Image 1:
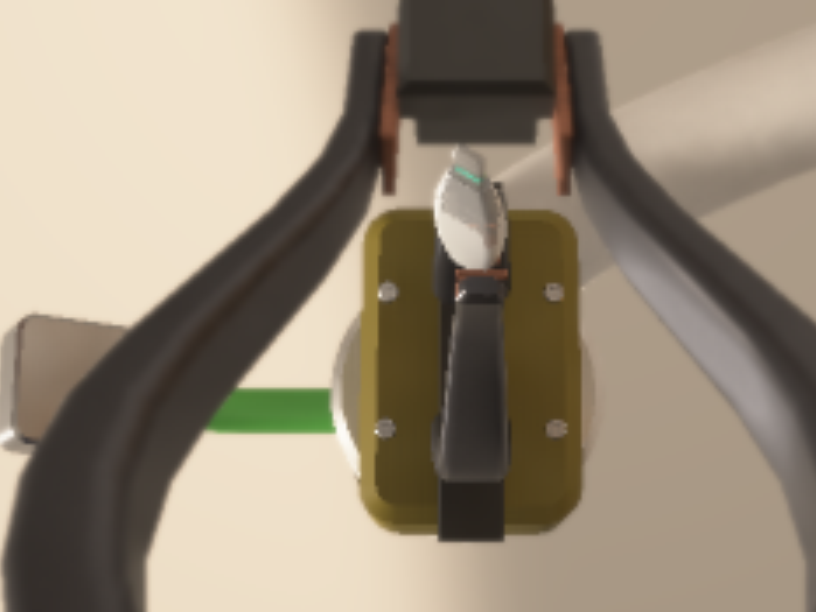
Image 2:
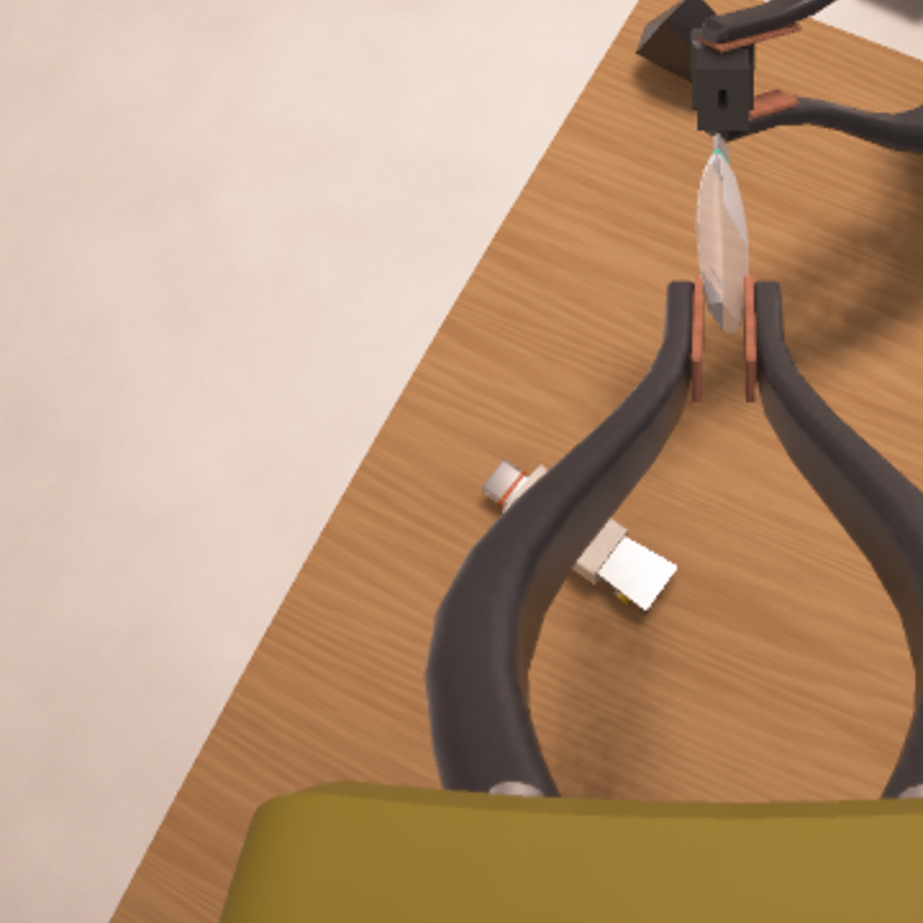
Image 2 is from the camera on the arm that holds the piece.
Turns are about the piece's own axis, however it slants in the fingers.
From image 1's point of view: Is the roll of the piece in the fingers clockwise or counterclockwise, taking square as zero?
clockwise

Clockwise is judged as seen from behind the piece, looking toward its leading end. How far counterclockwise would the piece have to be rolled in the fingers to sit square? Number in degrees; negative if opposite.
-32
